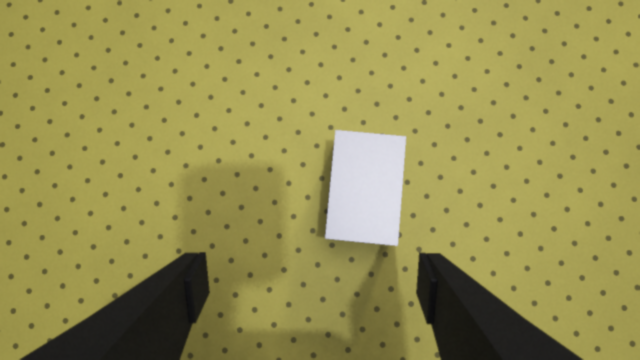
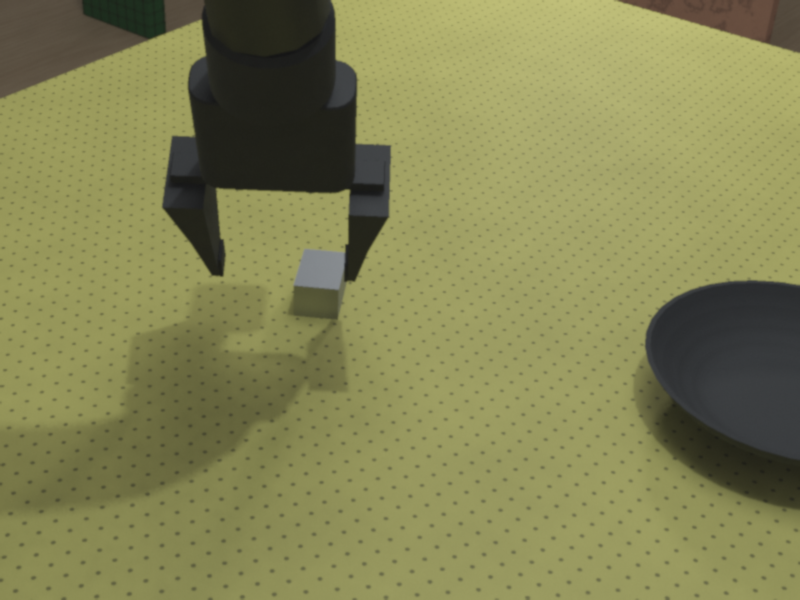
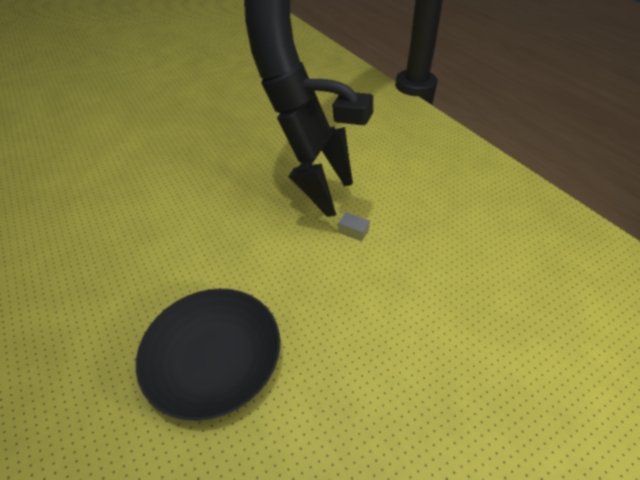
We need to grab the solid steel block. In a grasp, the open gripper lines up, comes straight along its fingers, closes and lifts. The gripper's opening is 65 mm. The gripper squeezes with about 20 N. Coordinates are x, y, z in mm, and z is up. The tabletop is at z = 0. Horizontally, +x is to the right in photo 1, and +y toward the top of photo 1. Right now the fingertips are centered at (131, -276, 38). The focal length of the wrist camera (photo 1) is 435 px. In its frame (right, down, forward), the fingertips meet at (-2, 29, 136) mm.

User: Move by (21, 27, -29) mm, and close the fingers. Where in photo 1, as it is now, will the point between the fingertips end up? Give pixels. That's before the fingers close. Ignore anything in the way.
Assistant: (370, 193)

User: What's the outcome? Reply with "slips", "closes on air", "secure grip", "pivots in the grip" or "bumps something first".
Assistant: secure grip
